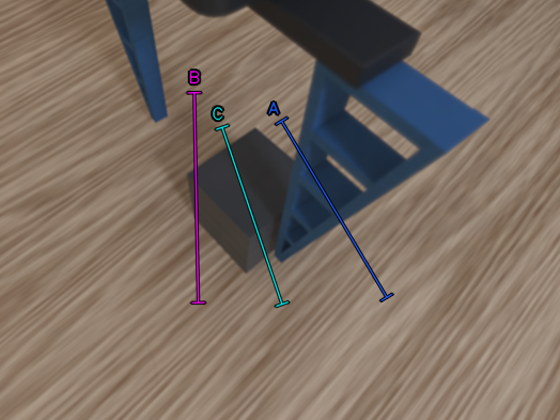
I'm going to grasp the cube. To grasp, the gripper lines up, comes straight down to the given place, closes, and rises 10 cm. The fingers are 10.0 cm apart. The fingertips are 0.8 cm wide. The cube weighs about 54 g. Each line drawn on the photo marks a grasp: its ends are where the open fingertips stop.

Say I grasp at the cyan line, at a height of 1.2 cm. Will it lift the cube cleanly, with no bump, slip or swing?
Yes
